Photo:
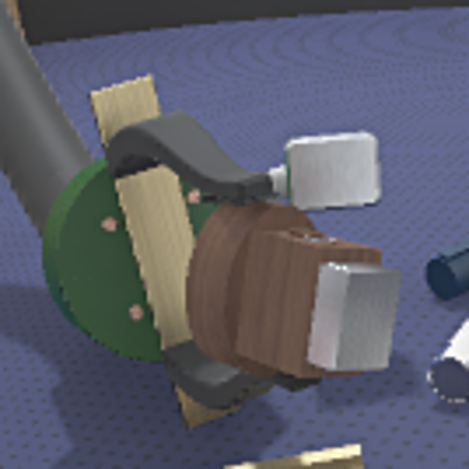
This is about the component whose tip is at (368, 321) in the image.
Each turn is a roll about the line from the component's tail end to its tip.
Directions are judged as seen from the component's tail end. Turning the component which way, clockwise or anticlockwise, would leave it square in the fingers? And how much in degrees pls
20 degrees clockwise
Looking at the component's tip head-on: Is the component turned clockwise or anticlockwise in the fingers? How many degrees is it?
20 degrees clockwise
